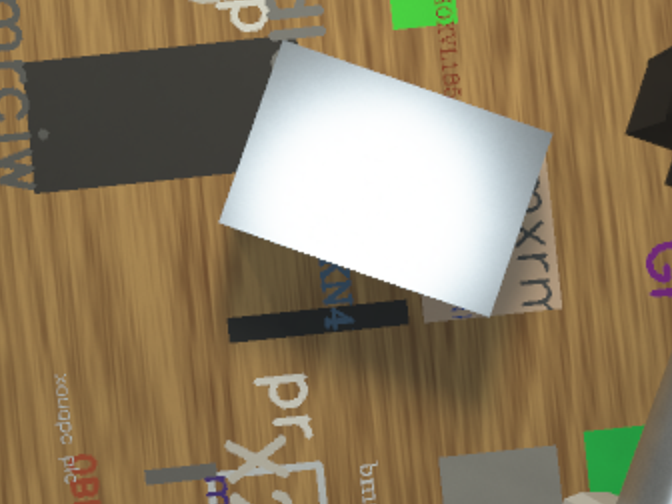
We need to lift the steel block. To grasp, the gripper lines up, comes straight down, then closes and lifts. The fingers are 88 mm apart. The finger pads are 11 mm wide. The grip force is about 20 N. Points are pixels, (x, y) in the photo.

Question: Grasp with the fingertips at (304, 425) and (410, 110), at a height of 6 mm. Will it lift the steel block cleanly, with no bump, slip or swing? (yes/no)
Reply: no
